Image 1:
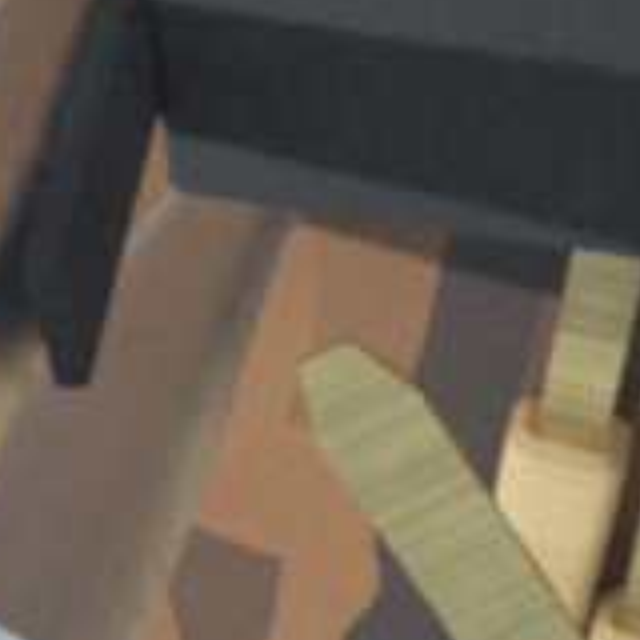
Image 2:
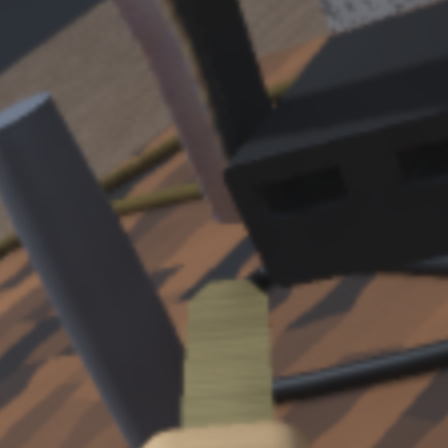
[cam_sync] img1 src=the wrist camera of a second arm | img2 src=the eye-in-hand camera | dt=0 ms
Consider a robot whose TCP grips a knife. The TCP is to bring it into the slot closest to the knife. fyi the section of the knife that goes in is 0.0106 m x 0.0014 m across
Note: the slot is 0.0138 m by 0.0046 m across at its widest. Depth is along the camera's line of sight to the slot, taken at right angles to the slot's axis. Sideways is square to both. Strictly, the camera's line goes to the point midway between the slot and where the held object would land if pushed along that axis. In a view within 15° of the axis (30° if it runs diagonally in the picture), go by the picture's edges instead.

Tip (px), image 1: (323, 349)
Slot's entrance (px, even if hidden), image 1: (328, 155)
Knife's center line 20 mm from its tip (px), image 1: (427, 500)
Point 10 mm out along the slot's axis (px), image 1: (333, 243)
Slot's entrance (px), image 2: (301, 194)
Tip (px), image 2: (228, 282)
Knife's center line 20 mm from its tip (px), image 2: (228, 340)
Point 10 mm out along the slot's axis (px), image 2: (274, 232)
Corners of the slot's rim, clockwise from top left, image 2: (256, 189), (336, 170), (348, 199), (269, 217)
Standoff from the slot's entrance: 23.0 mm
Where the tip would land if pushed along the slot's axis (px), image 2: (293, 193)
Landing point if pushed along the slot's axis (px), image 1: (312, 157)
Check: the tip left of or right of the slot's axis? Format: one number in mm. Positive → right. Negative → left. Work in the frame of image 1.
-1.3
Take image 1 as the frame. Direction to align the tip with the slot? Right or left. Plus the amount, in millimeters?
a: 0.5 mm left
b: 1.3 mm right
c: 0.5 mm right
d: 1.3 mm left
b
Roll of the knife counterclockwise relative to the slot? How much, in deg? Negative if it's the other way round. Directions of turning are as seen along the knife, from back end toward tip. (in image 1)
-18.9
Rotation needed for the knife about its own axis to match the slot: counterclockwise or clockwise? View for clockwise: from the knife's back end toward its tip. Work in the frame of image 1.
Counterclockwise
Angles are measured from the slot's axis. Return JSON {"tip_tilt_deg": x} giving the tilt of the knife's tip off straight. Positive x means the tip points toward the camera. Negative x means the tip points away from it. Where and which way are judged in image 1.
{"tip_tilt_deg": -12.7}
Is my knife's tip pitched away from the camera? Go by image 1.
Yes.
